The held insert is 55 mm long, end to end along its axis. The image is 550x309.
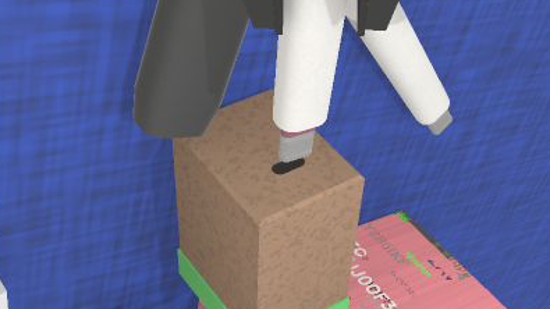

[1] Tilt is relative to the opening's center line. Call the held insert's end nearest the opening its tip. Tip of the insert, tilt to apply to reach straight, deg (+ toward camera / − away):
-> 4°
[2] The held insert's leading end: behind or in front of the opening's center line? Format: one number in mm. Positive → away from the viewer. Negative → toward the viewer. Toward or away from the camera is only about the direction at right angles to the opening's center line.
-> -6
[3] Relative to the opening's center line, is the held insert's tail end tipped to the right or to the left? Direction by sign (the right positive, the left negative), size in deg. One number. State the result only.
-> +2
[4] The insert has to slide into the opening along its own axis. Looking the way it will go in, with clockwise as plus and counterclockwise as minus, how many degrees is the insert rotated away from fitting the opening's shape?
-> +7°
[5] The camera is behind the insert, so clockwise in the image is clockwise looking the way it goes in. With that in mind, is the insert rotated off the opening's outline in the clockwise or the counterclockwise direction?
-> It's rotated off in the clockwise direction.
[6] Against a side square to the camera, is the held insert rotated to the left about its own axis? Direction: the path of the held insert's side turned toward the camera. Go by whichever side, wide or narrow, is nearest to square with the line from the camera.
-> No
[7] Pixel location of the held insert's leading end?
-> (294, 154)
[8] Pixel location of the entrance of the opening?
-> (288, 165)
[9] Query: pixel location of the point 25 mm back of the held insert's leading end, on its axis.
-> (309, 38)
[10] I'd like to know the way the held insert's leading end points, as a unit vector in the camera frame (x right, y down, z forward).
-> [-0.10, 0.60, 0.79]
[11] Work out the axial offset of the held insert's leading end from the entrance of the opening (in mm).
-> 8 mm
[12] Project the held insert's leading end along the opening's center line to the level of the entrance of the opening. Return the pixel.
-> (292, 188)
